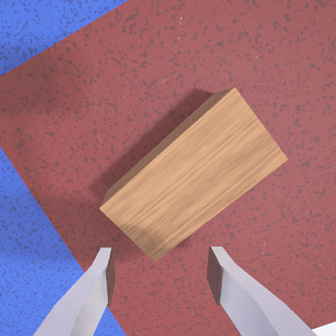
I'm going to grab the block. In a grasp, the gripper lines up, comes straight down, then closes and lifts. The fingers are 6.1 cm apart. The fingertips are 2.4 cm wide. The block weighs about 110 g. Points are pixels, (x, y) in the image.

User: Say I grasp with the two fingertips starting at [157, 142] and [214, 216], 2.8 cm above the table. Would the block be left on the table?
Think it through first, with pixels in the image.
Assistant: Way in: clear.
The fingers overlap it by 0.8 cm from their tips.
Width at the pads: 5.2 cm
Once gripped, the pads press on it head-on.
Weight: about 110 g
Center of mass: [184, 176], 0.0 cm horizontally from the middle of where it's gripped
The pads can hold that.
Answer: No
